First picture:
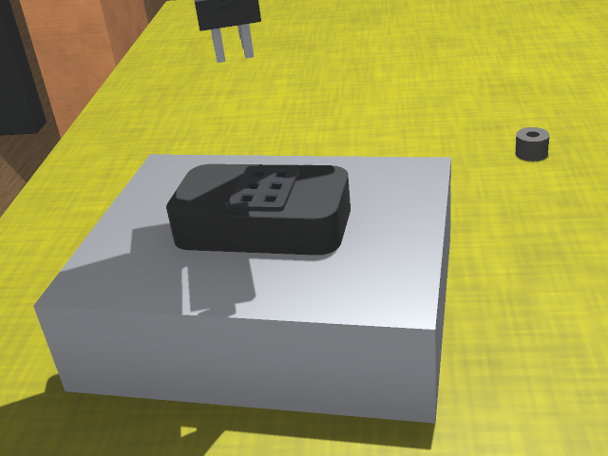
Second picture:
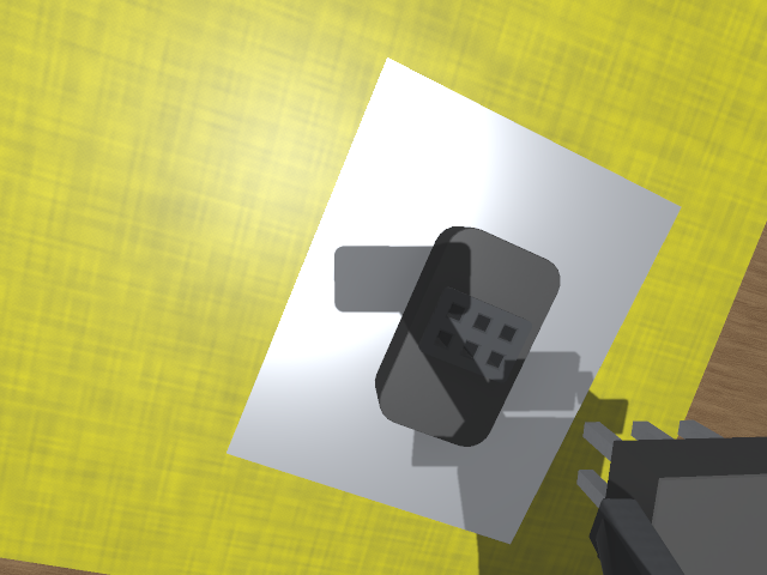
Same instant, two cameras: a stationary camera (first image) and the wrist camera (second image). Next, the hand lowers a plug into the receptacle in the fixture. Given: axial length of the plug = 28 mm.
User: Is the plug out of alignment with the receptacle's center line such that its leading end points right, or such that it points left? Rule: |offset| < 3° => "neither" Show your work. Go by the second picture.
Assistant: Leading end at [635, 451]
20 mm back along its center line: [707, 509]
If it were straight, that would be at [707, 508]
The difference has a component of 0.9 px right
At about 4.81 px/mm, that's 0.9 / 4.81 = 0.2 mm
Its back end leans asin(0.2 / 20) = 1° that way, so its leading end points left
Answer: neither

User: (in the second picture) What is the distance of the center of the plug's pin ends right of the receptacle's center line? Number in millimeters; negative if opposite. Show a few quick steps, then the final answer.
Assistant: Leading end at [635, 451], receptacle at [476, 336]
Gap along the axis ≈ 77.0 mm
Pushed straight in, it lands at [507, 350]
Its miss has a component of 32.0 px right
Scale that way ≈ 2.37 px/mm
Offset = 32.0 / 2.37 = 13.5 mm
Answer: 13.5

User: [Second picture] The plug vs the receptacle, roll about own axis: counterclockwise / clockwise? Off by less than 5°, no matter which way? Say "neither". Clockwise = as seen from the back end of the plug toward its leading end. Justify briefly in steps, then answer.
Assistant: Across its leading end, its midline runs from [630, 481] to [640, 421]
Matched to the receptacle, that would run from [620, 480] to [650, 422]
So it's rolled about 21° counterclockwise
Answer: Counterclockwise

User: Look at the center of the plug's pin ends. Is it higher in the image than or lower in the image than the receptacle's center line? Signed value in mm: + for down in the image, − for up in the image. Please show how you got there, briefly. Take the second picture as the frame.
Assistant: Leading end at [635, 451], receptacle at [476, 336]
Gap along the axis ≈ 77.0 mm
Pushed straight in, it lands at [507, 350]
Its miss has a component of 14.7 px down in the image
Scale that way ≈ 2.36 px/mm
Offset = 14.7 / 2.36 = 6.2 mm
Answer: 6.2
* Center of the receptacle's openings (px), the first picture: [264, 185]
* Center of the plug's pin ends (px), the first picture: [232, 48]
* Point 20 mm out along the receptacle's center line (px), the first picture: [259, 150]
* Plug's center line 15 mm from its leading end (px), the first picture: [227, 14]
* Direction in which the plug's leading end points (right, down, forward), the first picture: [0.10, 0.83, 0.55]
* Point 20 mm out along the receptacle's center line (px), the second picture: [494, 352]
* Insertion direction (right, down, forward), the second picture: [-0.11, -0.17, 0.98]
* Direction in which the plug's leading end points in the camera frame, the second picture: [-0.12, -0.17, 0.98]
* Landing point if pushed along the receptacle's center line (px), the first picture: [256, 200]
